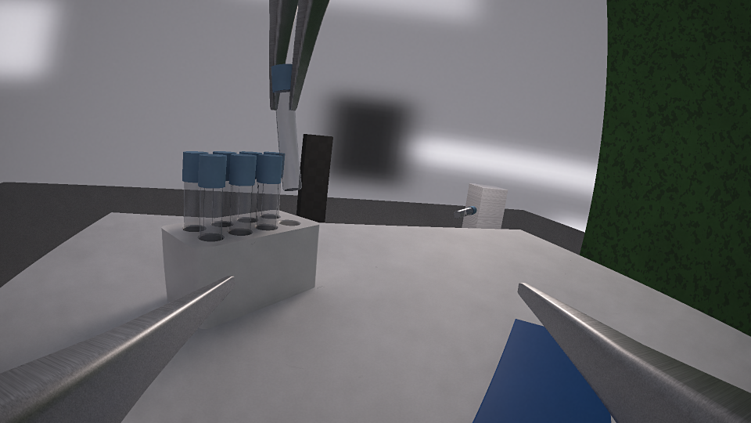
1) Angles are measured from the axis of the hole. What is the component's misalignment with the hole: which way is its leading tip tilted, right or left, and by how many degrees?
Right, 10 degrees
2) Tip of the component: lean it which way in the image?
Left
